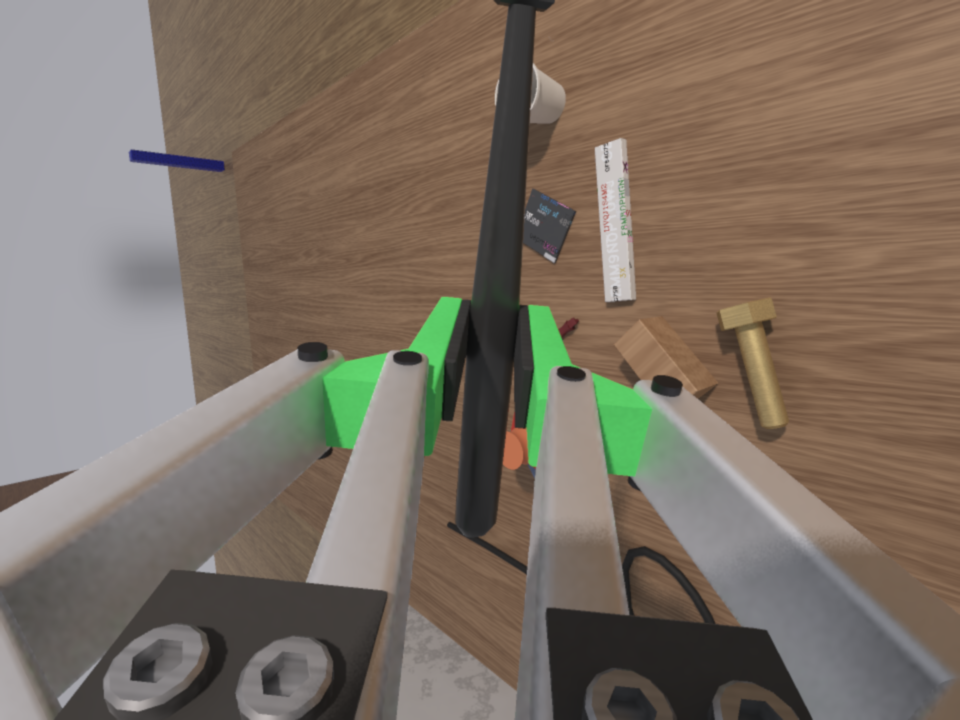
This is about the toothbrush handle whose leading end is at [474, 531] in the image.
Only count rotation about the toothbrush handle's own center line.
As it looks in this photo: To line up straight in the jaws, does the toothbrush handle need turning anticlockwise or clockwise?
clockwise
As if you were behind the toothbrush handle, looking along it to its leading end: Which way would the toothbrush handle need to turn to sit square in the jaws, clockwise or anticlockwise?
clockwise
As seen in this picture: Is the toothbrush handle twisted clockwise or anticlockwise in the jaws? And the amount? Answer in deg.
17° anticlockwise
